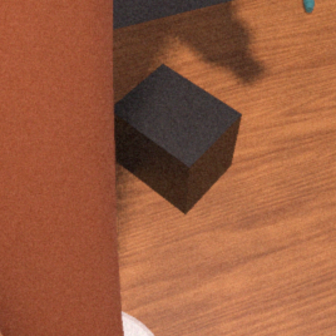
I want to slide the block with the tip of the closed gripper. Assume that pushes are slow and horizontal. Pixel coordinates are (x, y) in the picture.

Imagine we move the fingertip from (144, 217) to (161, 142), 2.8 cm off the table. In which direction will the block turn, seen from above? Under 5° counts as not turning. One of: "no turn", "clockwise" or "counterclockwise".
clockwise
